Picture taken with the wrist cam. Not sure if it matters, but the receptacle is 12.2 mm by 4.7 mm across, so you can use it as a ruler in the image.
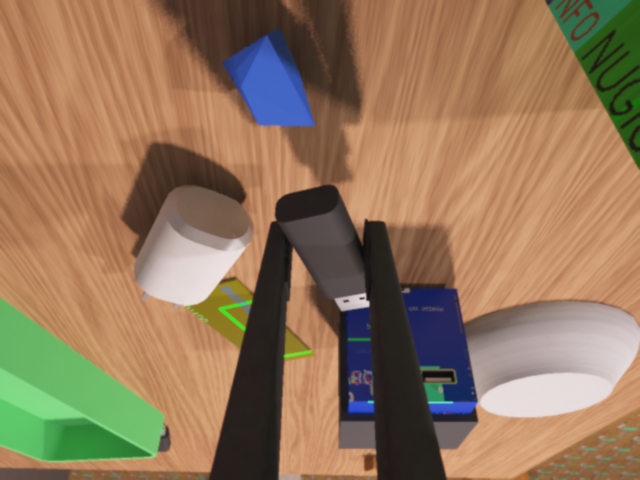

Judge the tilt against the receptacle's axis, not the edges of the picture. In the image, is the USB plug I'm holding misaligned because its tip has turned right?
Yes
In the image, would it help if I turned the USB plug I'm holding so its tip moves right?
No
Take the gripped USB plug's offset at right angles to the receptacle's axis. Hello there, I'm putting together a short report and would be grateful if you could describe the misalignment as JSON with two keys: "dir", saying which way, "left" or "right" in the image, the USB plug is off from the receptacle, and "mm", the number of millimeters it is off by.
{"dir": "left", "mm": 33.3}
